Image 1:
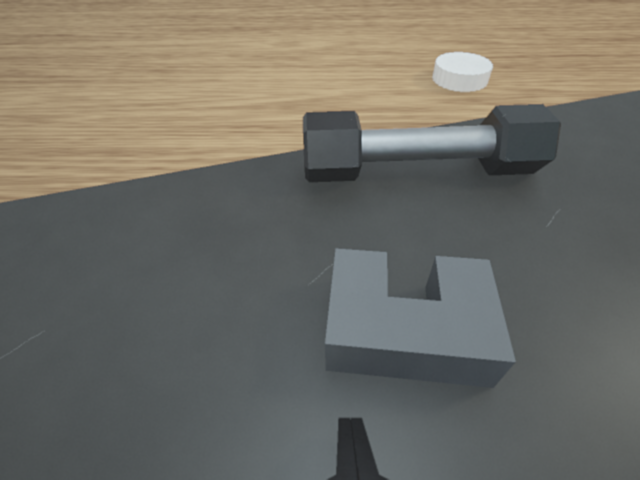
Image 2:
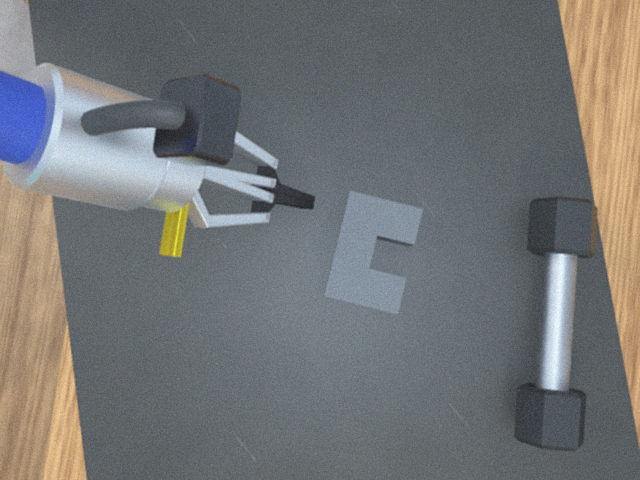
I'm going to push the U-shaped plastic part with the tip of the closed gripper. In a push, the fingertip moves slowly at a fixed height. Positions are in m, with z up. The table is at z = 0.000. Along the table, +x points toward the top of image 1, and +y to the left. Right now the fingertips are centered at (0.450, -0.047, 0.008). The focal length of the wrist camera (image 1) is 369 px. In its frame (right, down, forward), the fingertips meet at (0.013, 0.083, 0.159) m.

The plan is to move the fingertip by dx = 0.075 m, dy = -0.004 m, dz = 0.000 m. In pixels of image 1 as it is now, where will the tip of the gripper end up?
(349, 289)

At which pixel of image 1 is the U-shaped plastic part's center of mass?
(409, 318)

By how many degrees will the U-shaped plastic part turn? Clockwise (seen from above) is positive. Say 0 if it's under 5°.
44

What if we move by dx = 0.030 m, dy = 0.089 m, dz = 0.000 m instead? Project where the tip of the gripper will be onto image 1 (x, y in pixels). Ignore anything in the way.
(164, 366)

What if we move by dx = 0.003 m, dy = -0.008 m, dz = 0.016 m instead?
(372, 411)

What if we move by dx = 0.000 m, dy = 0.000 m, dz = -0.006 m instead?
(349, 436)

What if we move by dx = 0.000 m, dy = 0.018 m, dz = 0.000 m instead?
(308, 432)
